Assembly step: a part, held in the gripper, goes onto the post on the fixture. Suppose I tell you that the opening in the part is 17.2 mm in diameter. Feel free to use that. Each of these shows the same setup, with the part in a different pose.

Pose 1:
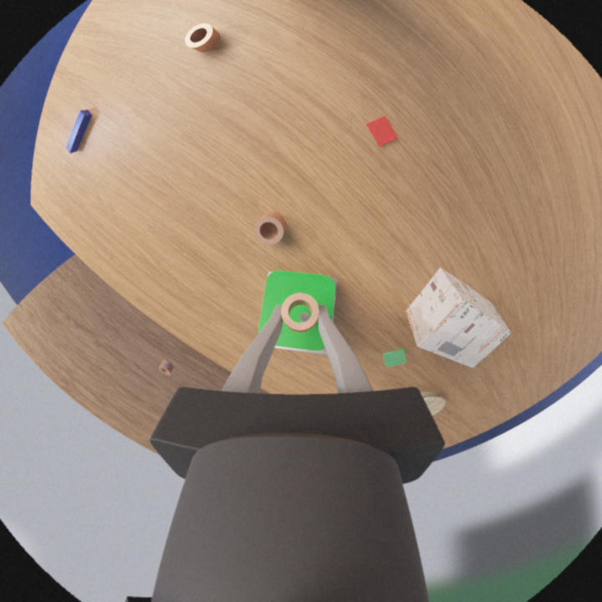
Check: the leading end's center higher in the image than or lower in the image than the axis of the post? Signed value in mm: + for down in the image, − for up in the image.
1.7
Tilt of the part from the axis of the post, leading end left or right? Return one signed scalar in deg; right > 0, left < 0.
0
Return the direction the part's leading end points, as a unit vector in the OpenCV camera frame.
[0.01, 0.24, 0.97]

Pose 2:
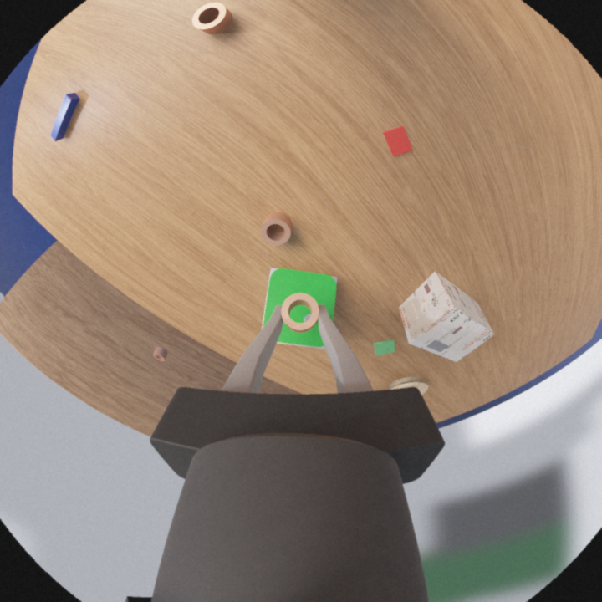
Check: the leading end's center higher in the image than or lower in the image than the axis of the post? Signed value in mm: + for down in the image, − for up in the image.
-0.9
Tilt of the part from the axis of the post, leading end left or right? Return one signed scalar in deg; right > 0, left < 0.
5
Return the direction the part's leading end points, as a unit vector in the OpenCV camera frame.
[0.01, 0.24, 0.97]

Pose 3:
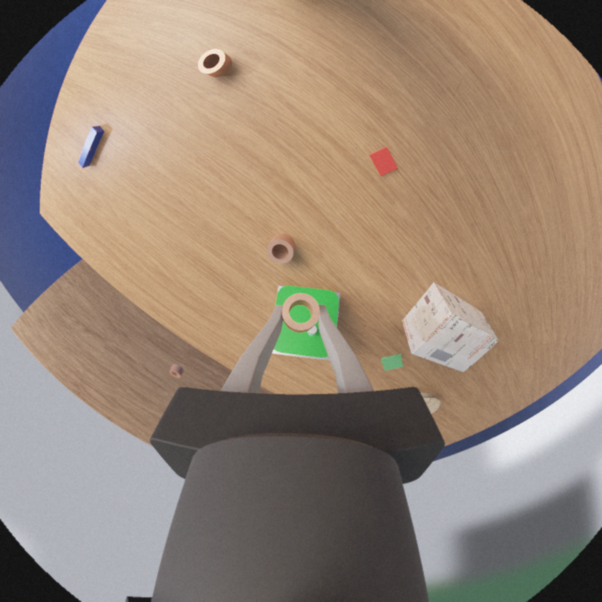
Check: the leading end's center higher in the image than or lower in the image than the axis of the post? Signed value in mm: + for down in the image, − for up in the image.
-4.9
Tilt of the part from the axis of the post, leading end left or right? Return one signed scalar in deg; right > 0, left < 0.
-4
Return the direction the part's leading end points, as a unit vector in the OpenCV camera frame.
[-0.06, 0.24, 0.97]

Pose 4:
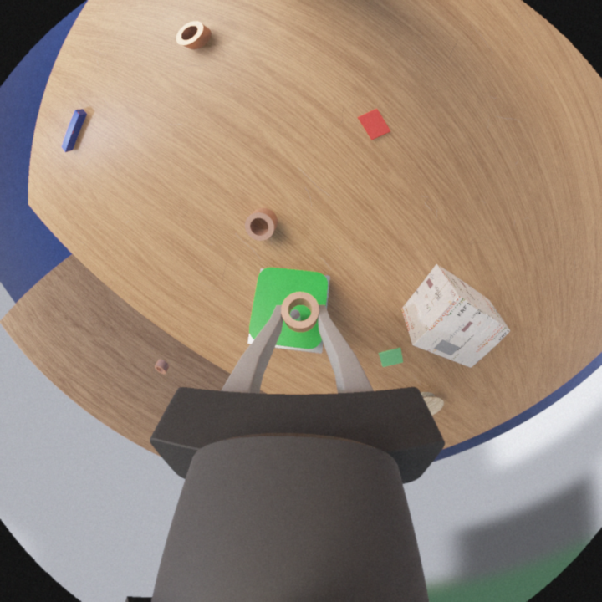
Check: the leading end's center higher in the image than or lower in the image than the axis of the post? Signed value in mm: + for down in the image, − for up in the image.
3.0
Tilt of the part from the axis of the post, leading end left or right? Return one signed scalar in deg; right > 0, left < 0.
0
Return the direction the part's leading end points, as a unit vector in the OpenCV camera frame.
[0.02, 0.30, 0.95]

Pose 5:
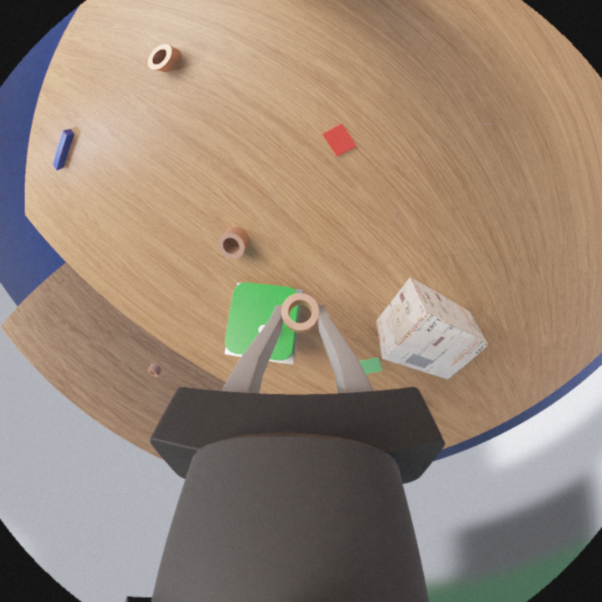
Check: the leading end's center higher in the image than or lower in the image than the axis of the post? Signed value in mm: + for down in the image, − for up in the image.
-8.4
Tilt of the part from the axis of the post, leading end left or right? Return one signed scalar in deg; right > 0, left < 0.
0
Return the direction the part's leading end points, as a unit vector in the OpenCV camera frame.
[0.01, 0.24, 0.97]

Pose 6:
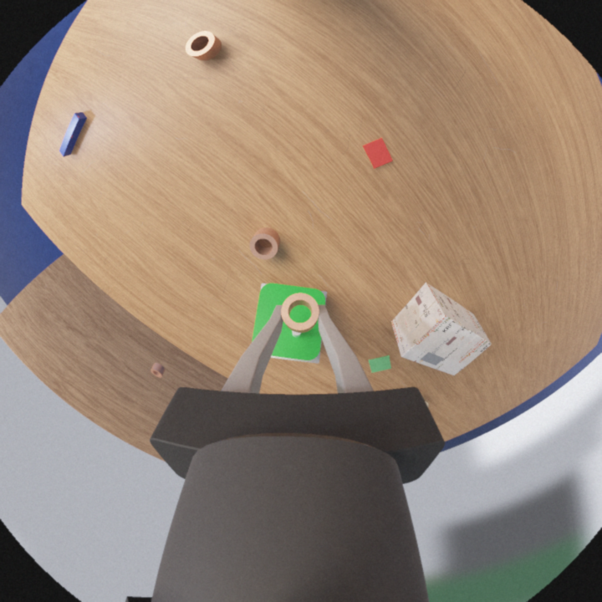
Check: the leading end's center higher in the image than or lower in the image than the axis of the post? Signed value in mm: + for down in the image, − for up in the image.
-8.4
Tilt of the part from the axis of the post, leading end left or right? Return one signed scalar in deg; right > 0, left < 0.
4
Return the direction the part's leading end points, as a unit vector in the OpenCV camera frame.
[0.01, 0.24, 0.97]
